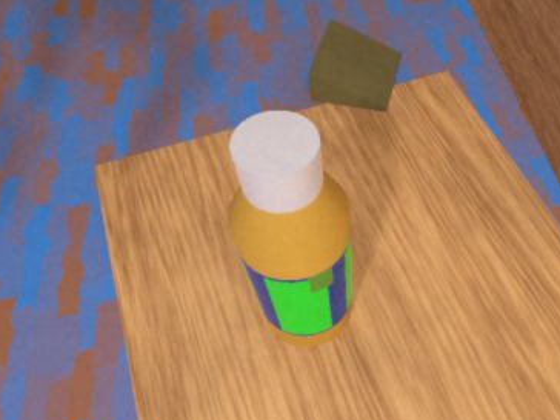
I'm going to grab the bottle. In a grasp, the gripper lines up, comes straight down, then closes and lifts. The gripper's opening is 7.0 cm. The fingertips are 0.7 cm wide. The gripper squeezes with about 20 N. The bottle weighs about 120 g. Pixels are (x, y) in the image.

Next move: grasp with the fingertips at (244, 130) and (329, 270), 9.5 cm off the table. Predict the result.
It's held firmly, and lifts cleanly.
